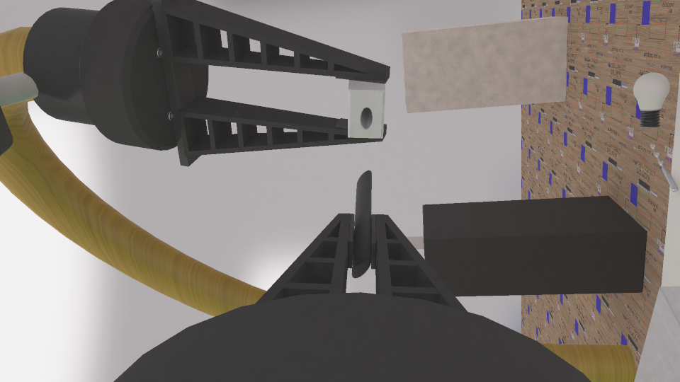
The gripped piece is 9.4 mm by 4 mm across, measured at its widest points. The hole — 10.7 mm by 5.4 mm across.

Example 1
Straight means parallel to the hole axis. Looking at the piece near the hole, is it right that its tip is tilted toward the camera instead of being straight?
No

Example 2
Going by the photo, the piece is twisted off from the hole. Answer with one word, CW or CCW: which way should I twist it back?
CCW

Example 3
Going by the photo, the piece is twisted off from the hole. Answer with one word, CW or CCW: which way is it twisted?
CW

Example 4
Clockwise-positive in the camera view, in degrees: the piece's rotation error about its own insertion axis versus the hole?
29°

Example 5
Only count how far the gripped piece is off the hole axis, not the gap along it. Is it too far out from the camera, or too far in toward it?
Too far out from the camera, 5.5 mm.

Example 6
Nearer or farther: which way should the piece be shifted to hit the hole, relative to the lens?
Nearer

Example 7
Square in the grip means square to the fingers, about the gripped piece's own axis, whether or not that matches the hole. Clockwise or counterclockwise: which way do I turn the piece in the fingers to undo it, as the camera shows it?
counterclockwise
